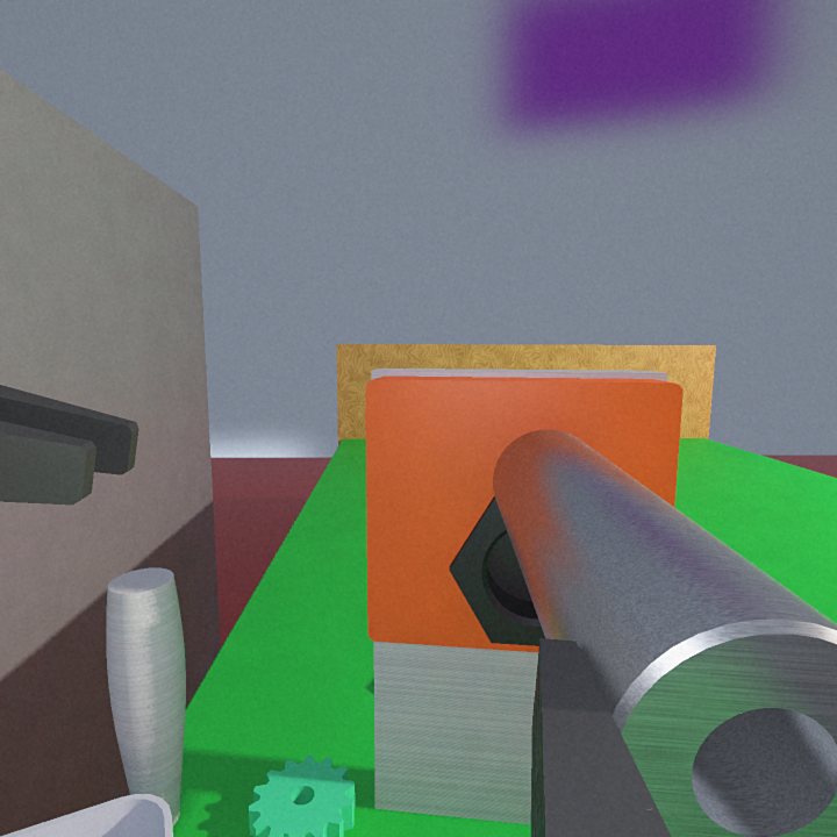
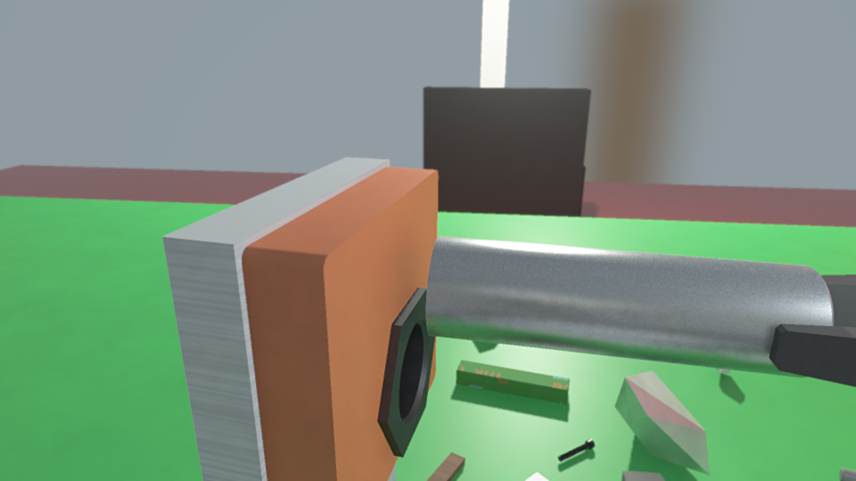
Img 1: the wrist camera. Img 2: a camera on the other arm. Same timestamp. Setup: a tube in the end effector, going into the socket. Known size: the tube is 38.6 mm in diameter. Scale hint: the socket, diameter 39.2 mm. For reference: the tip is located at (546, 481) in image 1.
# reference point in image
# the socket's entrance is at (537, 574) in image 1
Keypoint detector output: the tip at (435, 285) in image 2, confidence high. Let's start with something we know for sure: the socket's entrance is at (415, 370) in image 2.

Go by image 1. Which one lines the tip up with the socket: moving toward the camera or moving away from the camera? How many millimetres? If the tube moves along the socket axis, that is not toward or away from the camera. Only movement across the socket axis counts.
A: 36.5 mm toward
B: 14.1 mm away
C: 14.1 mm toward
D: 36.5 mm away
D

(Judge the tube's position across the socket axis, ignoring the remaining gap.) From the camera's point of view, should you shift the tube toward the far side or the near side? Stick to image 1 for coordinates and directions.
The far side

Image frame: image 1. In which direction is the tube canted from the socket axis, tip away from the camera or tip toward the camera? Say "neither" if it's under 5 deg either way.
neither
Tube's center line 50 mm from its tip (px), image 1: (584, 532)
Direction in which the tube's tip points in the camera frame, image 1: [0.04, -0.15, 0.99]
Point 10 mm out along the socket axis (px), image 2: (438, 374)
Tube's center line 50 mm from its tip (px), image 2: (568, 298)
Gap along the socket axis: 8.1 mm
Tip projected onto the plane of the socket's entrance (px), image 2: (415, 283)
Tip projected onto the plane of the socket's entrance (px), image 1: (543, 476)

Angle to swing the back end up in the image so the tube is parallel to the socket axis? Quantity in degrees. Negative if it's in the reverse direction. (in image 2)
-1.4
